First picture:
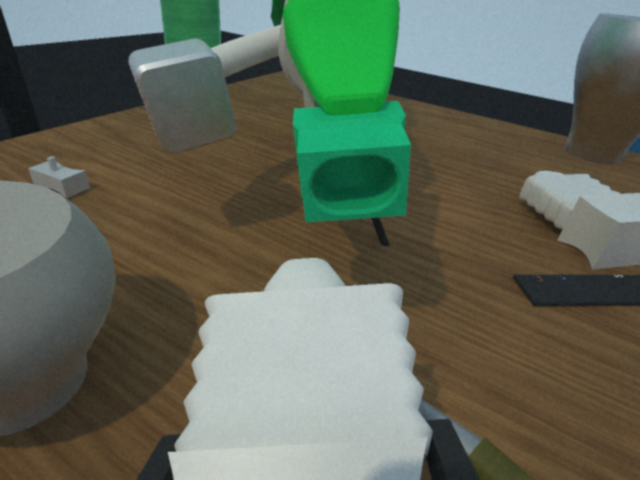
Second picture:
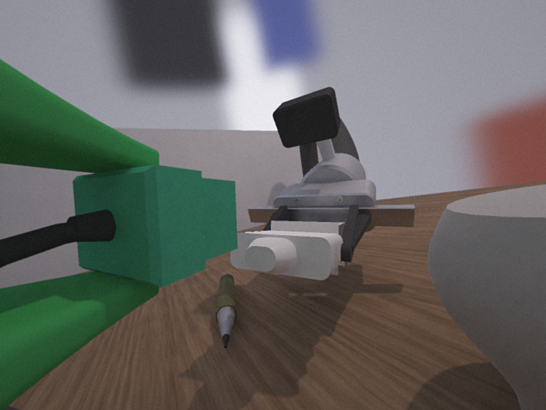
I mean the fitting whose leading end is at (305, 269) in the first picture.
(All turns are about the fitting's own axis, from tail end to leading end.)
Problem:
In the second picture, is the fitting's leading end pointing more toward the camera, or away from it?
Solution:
Toward
